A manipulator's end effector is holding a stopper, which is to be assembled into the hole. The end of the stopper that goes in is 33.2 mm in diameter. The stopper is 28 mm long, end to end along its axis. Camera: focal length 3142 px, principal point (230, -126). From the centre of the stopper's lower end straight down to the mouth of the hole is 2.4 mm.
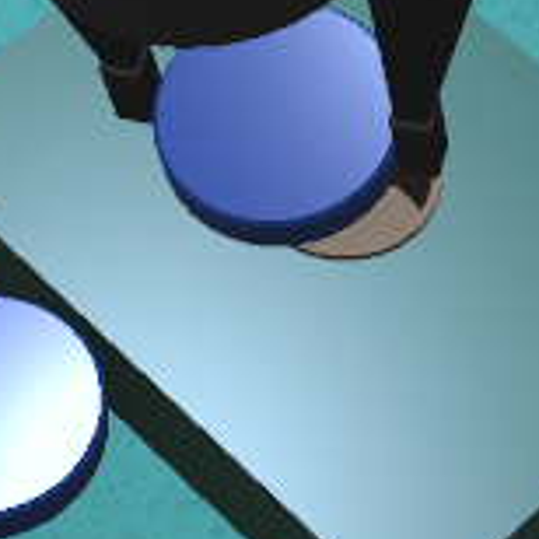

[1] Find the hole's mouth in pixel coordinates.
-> (344, 171)
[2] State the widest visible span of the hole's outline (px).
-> 177 px
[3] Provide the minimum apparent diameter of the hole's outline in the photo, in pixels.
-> 149 px
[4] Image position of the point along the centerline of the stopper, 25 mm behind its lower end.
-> (278, 115)
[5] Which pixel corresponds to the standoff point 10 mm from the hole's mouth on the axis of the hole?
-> (344, 142)
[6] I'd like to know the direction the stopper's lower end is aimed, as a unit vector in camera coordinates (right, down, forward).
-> [0.14, 0.51, 0.85]
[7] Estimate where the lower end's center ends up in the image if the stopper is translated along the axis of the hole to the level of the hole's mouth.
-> (295, 181)
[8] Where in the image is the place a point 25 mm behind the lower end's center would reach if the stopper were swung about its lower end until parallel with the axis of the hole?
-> (294, 100)
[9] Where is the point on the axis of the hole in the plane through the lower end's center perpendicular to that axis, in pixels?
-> (344, 164)
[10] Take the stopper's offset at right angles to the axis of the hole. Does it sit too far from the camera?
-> No.
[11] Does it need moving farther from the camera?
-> Yes.
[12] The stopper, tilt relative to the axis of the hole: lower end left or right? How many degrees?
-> right, 6 degrees
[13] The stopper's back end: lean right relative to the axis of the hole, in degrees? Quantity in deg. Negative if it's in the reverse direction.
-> -6
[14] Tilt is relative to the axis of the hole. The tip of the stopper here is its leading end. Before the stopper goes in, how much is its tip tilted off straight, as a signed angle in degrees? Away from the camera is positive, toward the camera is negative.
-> +7°
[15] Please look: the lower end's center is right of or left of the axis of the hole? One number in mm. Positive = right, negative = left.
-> -9
